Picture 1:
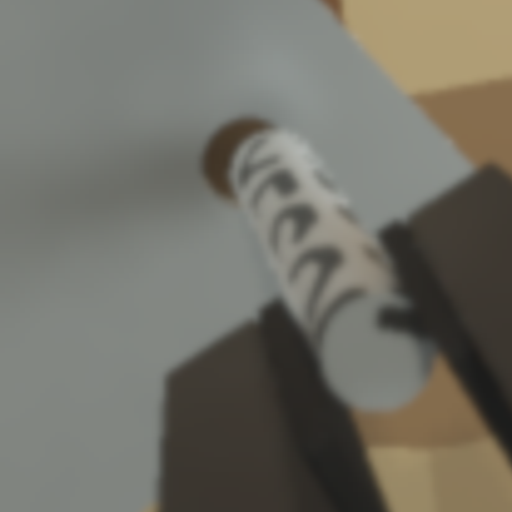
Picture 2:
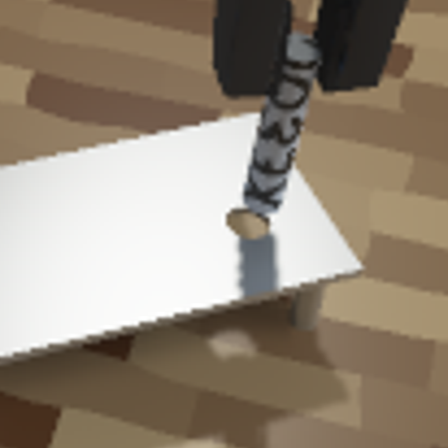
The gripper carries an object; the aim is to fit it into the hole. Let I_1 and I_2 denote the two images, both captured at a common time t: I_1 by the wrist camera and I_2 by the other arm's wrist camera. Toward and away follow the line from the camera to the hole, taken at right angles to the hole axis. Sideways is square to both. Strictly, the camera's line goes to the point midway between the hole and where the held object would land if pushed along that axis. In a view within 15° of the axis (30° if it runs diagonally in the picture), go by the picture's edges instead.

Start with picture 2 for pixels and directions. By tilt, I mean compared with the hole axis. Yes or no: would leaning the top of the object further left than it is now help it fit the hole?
yes
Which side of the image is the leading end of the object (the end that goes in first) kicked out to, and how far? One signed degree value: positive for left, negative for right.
3°
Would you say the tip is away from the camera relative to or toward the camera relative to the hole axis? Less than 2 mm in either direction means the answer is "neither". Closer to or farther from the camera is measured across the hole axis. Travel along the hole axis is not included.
neither
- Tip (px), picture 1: (274, 174)
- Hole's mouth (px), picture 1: (247, 163)
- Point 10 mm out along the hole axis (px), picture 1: (263, 205)
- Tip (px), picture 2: (262, 199)
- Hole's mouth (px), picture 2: (248, 221)
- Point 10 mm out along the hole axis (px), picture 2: (255, 179)
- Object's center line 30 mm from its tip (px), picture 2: (295, 63)
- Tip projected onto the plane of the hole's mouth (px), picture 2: (258, 221)
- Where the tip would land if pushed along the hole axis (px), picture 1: (266, 153)
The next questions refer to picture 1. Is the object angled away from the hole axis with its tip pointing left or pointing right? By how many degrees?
Left, 3°
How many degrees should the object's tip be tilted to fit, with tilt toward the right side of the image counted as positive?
3°
